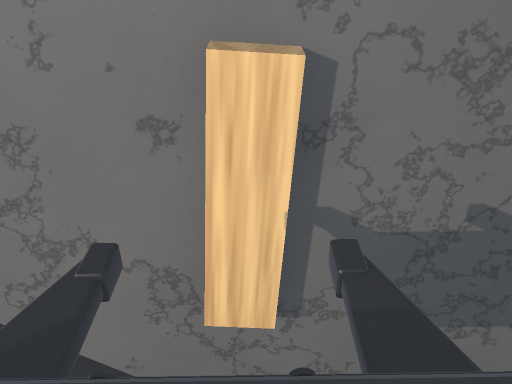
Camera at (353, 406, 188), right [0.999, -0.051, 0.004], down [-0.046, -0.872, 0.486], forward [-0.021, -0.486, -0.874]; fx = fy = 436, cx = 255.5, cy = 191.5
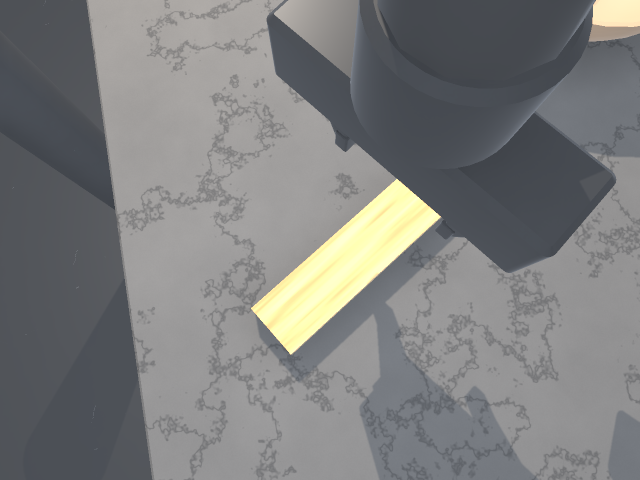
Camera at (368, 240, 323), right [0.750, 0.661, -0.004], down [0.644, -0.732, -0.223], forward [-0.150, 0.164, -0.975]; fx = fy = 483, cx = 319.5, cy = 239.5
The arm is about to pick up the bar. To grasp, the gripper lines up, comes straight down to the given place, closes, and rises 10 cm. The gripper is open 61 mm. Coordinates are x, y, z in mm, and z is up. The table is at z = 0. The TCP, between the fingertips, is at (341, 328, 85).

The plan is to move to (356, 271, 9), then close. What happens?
A finger hits the bar on the way in.

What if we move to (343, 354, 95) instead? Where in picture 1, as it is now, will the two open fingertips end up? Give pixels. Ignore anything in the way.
(97, 195) and (347, 191)

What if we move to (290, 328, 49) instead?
(9, 202) and (175, 199)

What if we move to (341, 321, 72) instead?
(136, 249) and (322, 246)

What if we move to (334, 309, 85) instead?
(111, 304) and (305, 301)

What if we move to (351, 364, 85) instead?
(132, 141) and (373, 137)

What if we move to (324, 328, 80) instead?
(70, 247) and (270, 244)

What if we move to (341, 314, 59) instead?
(148, 242) and (316, 239)
